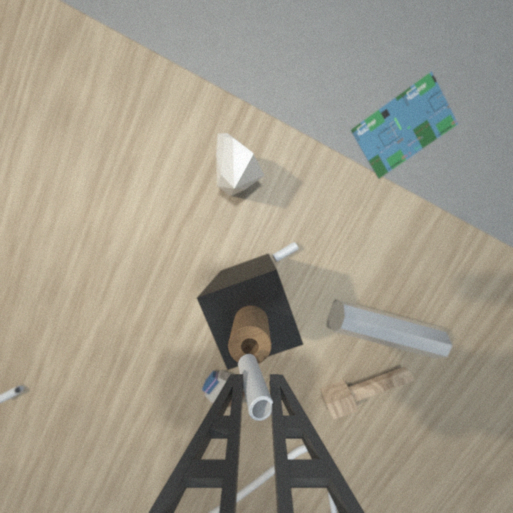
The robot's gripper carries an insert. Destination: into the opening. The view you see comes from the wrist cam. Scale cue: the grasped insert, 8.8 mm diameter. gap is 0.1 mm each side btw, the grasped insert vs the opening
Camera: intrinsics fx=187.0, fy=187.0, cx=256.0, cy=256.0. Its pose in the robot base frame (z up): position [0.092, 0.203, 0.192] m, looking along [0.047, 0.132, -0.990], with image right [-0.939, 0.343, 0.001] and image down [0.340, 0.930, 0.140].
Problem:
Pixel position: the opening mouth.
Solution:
(249, 346)
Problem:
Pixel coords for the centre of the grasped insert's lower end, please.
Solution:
(247, 363)
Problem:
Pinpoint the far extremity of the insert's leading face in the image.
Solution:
(247, 371)
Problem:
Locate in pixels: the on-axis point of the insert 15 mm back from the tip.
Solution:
(254, 387)
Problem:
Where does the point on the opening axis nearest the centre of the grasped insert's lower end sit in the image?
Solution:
(249, 355)
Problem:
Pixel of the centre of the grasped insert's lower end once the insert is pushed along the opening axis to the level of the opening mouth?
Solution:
(248, 353)
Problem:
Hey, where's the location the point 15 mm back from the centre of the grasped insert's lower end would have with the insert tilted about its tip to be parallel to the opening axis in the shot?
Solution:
(245, 390)
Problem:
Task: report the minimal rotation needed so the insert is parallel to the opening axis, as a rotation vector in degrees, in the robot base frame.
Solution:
[1, 14, 0]
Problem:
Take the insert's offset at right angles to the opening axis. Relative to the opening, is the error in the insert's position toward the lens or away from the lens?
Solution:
Away from the lens
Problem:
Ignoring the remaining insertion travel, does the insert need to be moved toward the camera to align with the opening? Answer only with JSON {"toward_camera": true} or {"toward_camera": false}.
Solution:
{"toward_camera": true}
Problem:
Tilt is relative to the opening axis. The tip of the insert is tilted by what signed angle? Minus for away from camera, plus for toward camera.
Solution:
-4°
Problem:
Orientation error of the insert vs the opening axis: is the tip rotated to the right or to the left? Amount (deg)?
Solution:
13 deg left
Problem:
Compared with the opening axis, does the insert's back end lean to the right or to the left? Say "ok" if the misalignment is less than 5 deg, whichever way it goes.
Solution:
right
